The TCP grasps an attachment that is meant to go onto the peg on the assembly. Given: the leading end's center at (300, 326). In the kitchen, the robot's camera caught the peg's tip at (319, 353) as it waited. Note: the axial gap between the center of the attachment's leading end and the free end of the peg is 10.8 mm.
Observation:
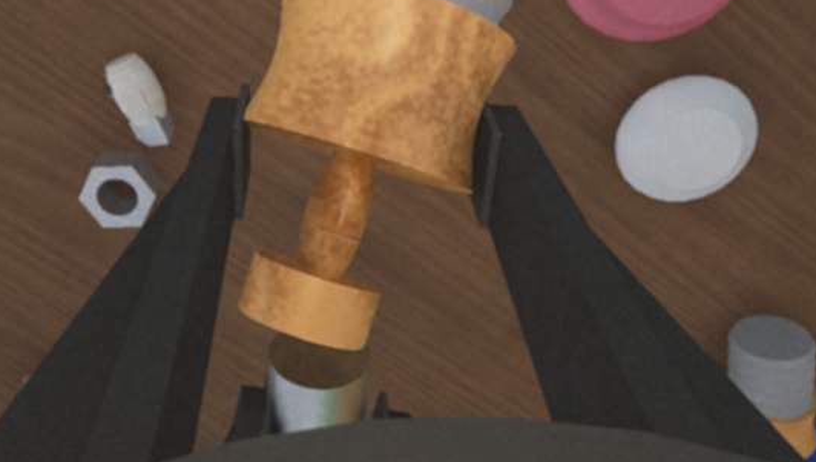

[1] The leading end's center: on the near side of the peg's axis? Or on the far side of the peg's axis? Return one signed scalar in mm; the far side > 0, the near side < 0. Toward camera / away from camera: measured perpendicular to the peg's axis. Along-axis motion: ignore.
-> -5.4
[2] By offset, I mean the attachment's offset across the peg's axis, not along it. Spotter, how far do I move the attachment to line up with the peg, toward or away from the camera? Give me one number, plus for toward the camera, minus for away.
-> -5.4 mm
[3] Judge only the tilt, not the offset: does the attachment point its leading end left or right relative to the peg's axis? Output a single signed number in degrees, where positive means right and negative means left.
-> -15
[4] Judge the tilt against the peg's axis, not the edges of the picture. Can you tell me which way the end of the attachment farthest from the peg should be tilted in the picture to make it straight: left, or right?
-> Left
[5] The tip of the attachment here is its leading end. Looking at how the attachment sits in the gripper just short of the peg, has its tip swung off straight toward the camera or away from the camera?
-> Its tip has swung 30° toward the camera.
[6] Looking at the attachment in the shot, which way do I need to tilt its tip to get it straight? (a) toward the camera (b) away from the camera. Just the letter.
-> b
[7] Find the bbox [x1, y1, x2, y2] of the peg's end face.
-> [269, 320, 369, 389]
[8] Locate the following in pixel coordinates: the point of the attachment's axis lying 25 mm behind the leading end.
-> (342, 191)
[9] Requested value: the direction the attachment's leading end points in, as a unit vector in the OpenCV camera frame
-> [-0.30, 0.95, -0.05]
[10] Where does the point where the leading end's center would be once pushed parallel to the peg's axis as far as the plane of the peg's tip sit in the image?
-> (299, 372)
